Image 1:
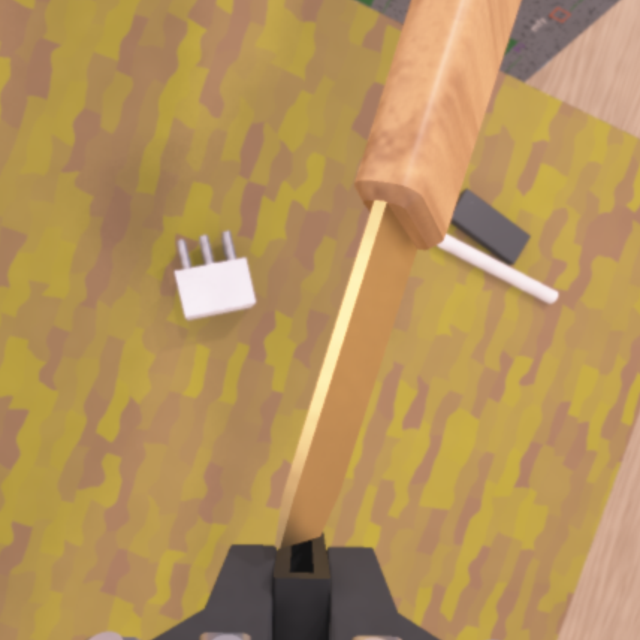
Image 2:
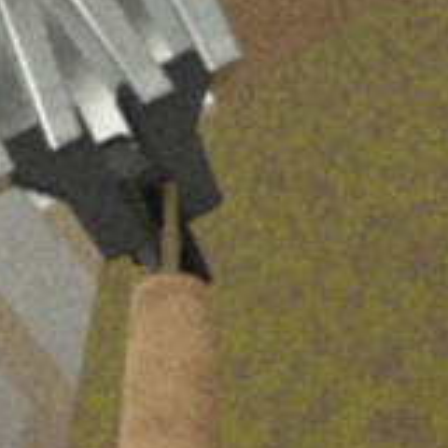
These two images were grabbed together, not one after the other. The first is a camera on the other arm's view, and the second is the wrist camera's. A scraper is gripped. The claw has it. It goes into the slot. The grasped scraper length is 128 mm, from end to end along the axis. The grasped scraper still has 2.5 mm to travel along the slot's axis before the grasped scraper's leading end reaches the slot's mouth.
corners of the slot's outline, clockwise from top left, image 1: [291, 533], [311, 534], [314, 573], [289, 572]
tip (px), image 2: [169, 223]
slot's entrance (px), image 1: [301, 551]
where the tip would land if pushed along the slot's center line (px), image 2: [166, 220]
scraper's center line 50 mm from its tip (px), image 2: [168, 336]

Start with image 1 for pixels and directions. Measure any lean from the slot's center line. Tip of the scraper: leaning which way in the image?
Left

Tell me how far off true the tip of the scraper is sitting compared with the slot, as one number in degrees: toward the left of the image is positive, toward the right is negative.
16°

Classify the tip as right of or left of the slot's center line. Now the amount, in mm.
0 mm
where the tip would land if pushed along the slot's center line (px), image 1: [298, 556]

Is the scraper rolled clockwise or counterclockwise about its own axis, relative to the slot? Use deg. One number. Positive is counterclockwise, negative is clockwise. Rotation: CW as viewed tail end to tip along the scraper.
-25

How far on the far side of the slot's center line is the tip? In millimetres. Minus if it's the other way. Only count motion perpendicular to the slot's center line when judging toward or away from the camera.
-3

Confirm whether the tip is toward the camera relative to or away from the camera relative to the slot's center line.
toward
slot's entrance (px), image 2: [169, 233]
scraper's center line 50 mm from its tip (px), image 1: [392, 245]
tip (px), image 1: [299, 541]
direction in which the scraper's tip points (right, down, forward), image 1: [-0.30, 0.95, 0.06]
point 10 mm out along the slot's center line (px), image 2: [182, 245]
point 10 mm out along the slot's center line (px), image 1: [303, 492]

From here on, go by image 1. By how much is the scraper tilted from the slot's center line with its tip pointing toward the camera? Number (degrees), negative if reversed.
+1

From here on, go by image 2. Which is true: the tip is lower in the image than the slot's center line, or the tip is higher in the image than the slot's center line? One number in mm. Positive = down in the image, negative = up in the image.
-3
